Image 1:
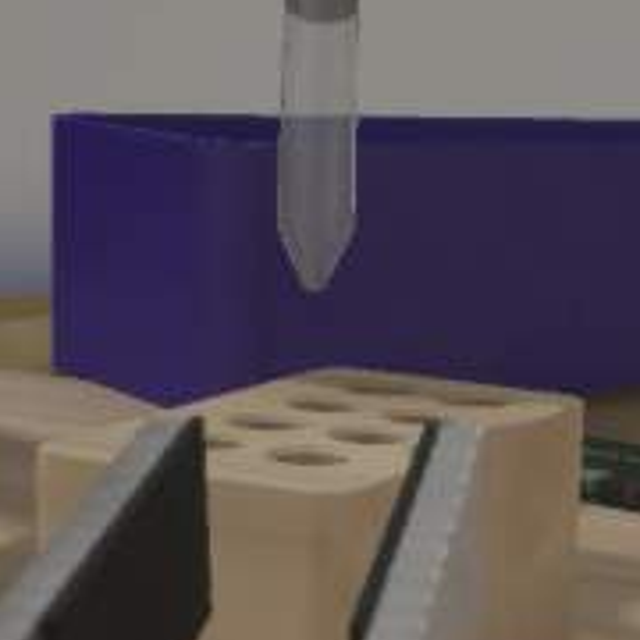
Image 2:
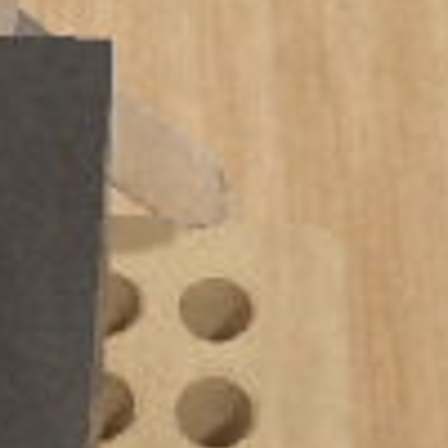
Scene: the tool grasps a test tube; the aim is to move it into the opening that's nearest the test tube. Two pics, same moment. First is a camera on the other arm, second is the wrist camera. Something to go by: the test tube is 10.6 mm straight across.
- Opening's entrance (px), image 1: (311,455)
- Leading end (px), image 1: (313,288)
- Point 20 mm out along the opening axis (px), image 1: (314,312)
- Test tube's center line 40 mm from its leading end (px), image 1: (321,35)
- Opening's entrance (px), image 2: (216,305)
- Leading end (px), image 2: (220,215)
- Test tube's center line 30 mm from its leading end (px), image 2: (118,139)
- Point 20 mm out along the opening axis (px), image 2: (223,225)
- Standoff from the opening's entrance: 23.2 mm
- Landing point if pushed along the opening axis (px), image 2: (212,308)
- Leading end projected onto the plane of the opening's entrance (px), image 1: (309,453)
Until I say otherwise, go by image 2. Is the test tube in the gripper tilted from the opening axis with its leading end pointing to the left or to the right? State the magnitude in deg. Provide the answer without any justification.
Right, 27 deg
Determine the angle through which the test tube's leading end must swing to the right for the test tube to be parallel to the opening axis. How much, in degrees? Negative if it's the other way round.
-27
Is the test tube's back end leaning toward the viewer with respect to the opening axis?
Yes
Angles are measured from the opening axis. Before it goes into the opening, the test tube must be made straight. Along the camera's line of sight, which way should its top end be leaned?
Away from the camera
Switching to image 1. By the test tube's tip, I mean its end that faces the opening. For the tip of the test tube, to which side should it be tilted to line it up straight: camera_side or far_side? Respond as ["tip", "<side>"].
["tip", "far_side"]
